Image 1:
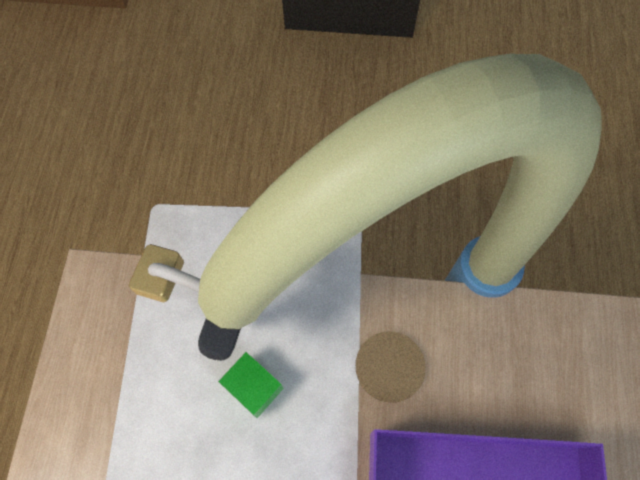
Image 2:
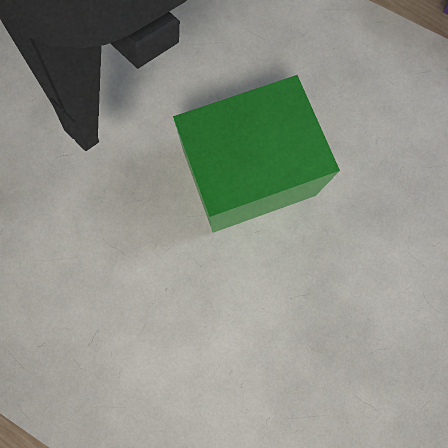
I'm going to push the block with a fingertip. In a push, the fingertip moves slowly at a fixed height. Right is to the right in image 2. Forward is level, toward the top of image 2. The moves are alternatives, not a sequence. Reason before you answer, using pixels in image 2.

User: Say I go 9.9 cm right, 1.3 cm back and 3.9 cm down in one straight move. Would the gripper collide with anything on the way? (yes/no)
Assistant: Path of the gripper's tip: (81, 135) to (287, 187)
Height above the table: 5.1 cm to 1.2 cm
After 4.0 cm, a finger hits the block at (188, 157).
Answer: yes

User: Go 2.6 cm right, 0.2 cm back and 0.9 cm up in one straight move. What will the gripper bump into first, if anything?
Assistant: Path of the gripper's tip: (81, 135) to (133, 130)
Height above the table: 5.1 cm to 6.0 cm
Nothing is in the way.
Answer: Nothing

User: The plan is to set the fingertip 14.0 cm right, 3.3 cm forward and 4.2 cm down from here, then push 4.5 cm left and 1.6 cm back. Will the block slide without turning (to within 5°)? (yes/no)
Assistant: Center of mass: (251, 160)
Path: (355, 113) to (279, 139)
Looking along the push, its line passes 1.1 cm right of the center of mass.
Pushing on the right turns it counterclockwise.
Answer: no

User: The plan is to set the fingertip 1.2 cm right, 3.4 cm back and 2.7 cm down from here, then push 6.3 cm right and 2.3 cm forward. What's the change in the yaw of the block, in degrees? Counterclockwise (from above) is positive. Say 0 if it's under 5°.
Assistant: Center of mass: (251, 160)
Path: (121, 222) to (245, 178)
Looking along the push, its line passes 0.9 cm right of the center of mass.
Pushing on the right turns it counterclockwise.
Answer: 28

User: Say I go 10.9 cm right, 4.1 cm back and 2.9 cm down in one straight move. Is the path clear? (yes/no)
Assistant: Path of the gripper's tip: (81, 135) to (312, 235)
Height above the table: 5.1 cm to 2.2 cm
After 4.6 cm, a finger hits the block at (196, 179).
Answer: no

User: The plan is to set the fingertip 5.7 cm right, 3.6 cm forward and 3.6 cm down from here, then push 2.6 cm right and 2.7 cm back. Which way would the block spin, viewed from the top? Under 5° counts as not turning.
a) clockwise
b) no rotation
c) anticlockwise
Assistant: Center of mass: (251, 160)
Path: (211, 103) to (258, 148)
Looking along the push, its line passes 1.0 cm left of the center of mass.
Pushing on the left turns it clockwise.
Answer: a

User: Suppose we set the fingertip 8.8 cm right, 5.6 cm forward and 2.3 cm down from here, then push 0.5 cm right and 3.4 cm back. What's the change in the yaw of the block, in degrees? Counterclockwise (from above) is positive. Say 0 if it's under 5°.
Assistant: Center of mass: (251, 160)
Path: (268, 57) to (279, 115)
Looking along the push, its line passes 1.7 cm left of the center of mass.
Pushing on the left turns it clockwise.
Answer: -20
